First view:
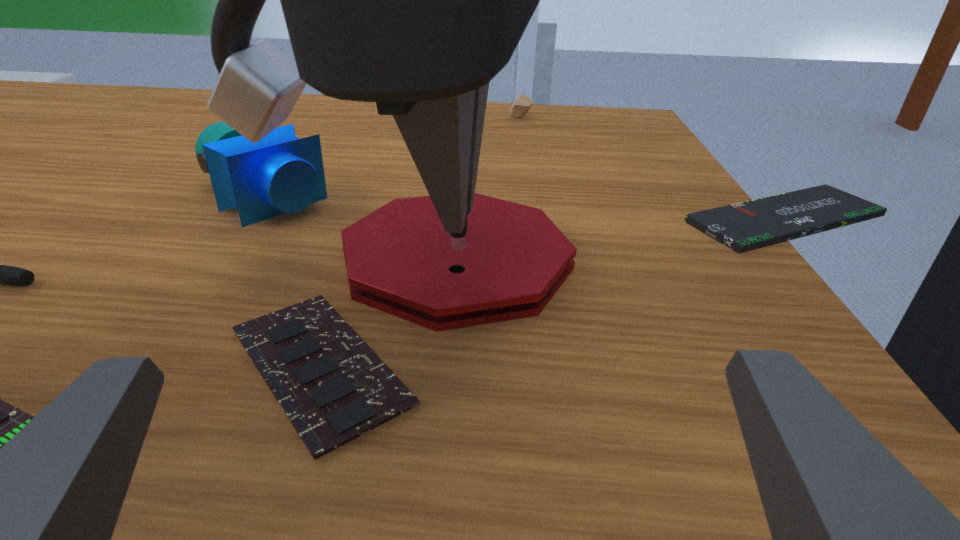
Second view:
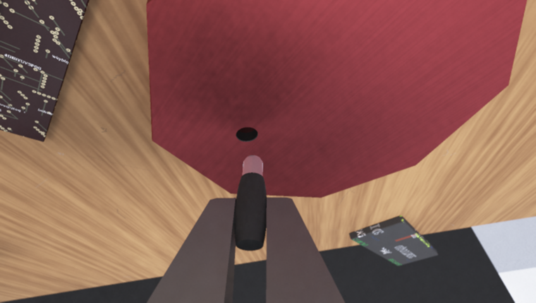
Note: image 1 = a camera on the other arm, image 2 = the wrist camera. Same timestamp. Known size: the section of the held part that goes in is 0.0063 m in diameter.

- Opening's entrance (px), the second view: x=247, y=134
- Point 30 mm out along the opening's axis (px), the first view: x=457, y=209

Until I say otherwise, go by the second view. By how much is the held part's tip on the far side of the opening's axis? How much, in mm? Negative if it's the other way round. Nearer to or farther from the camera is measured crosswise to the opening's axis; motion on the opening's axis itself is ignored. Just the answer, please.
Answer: 1

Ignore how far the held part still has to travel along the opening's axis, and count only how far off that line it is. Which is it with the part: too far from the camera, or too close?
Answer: Too far from the camera, 1 mm.
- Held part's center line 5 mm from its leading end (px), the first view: x=458, y=238
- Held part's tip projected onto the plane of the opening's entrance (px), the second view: x=250, y=136

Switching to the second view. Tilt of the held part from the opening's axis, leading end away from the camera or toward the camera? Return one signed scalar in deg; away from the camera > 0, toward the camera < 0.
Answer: 3.7

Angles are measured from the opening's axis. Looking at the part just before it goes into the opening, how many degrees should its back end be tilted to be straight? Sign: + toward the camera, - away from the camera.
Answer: -3.7°
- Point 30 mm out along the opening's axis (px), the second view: x=254, y=214

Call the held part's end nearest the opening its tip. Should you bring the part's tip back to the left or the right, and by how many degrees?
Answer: The left, 6.2°

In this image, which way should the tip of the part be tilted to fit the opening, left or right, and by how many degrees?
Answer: Left, 6.2 degrees
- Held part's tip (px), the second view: x=253, y=160
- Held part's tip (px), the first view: x=459, y=248
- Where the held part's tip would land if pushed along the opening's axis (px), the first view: x=459, y=267
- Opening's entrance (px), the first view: x=456, y=269
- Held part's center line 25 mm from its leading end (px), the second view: x=250, y=232
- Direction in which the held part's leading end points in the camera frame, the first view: [0.06, 0.80, 0.60]

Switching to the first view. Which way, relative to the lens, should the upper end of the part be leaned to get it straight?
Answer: Away from the lens

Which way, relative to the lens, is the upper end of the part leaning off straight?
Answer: Toward the lens
